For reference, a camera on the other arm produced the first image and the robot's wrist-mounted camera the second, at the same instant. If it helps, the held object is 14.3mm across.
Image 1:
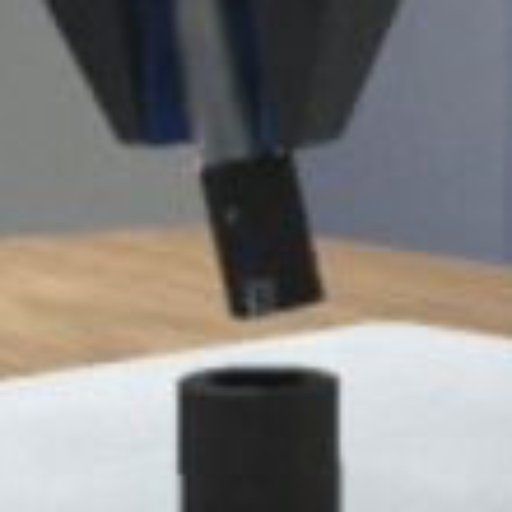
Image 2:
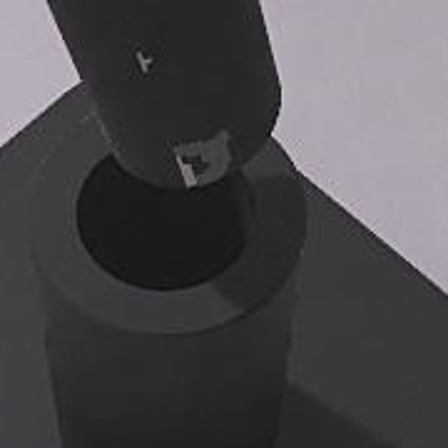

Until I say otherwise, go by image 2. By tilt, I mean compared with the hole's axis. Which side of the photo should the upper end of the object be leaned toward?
The right.

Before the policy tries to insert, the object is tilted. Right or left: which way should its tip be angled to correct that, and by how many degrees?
Left, 13 degrees

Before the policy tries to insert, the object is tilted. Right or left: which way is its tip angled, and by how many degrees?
Right, 13 degrees

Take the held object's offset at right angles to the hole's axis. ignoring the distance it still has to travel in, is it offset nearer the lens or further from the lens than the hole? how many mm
further from the lens, 2.5 mm

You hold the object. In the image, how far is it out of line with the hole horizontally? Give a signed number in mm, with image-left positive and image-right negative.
-2.3 mm

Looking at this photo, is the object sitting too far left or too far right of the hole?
It's sitting too far right.
